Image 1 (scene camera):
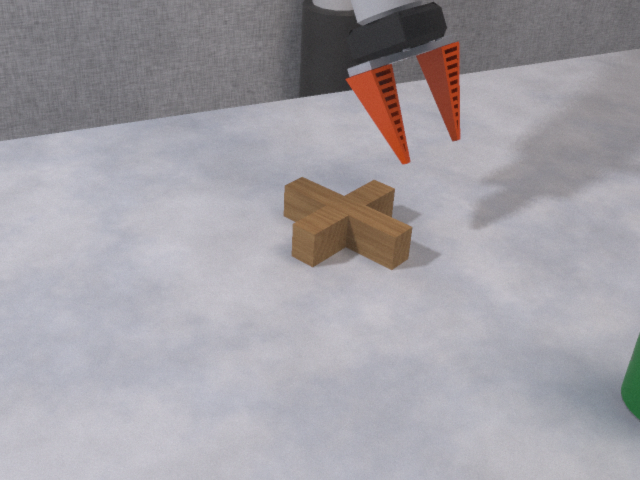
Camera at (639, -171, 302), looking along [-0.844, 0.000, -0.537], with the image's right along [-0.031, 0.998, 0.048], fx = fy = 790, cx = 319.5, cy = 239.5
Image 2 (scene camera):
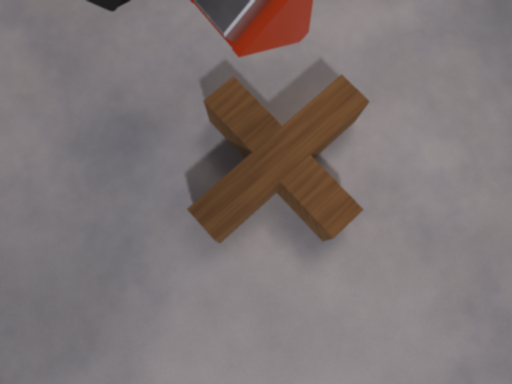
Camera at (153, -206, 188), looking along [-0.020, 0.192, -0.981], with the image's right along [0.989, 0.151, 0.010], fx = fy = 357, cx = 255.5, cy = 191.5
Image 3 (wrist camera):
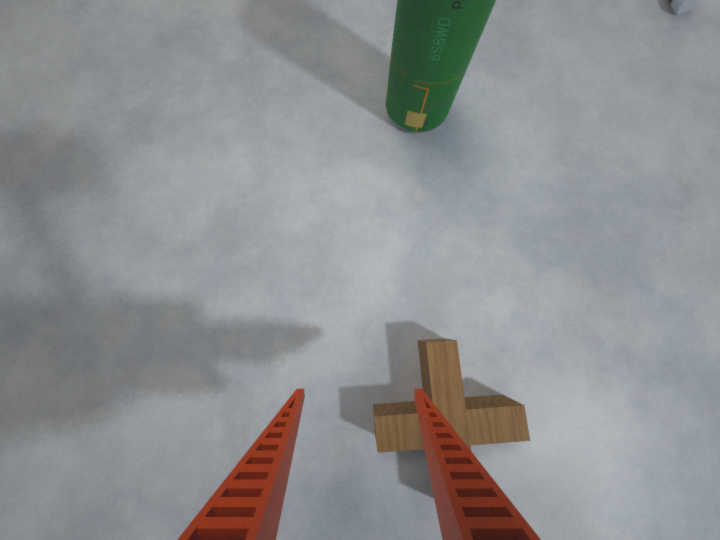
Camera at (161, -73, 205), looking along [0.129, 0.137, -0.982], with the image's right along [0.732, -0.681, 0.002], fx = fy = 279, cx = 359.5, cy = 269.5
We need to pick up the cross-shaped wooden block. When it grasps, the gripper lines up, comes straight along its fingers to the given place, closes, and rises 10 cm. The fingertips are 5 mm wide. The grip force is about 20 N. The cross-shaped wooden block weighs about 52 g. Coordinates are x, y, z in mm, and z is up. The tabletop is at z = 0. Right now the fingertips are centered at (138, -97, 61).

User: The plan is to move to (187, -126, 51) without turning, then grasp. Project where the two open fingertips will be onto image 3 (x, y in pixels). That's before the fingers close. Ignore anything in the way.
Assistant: (413, 364) and (513, 364)

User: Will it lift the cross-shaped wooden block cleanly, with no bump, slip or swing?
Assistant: No

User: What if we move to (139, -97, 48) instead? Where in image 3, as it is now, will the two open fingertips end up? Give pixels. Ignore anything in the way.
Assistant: (309, 385) and (409, 385)

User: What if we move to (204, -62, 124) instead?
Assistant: (351, 199) and (523, 199)
